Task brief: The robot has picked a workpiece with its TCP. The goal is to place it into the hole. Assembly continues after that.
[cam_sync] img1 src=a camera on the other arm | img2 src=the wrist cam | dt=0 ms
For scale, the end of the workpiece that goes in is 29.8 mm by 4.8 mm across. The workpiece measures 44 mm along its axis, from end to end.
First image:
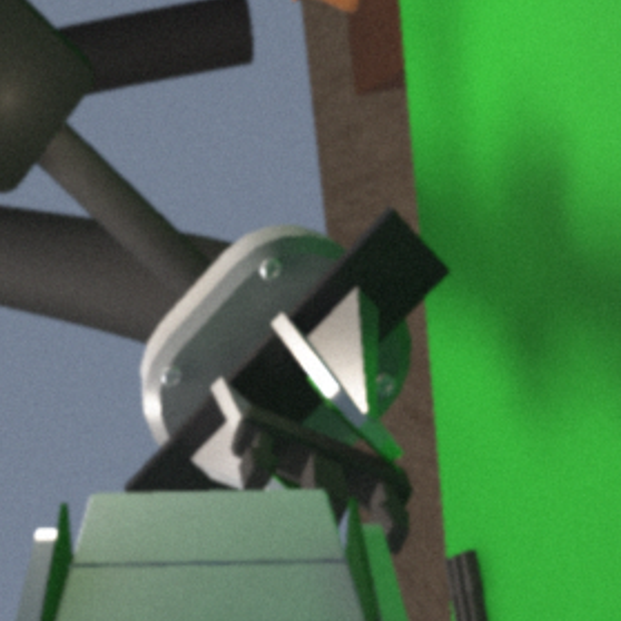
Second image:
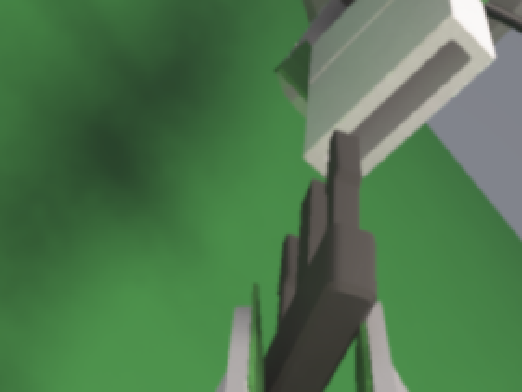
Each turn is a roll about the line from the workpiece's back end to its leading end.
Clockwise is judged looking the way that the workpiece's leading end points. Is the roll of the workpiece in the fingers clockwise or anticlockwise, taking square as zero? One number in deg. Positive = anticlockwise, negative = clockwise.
-21.7
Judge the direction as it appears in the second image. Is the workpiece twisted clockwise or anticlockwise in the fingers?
Clockwise
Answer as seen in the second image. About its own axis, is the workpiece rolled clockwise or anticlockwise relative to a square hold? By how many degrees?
21.7° clockwise
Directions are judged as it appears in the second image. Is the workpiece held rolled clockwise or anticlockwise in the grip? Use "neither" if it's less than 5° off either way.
Clockwise
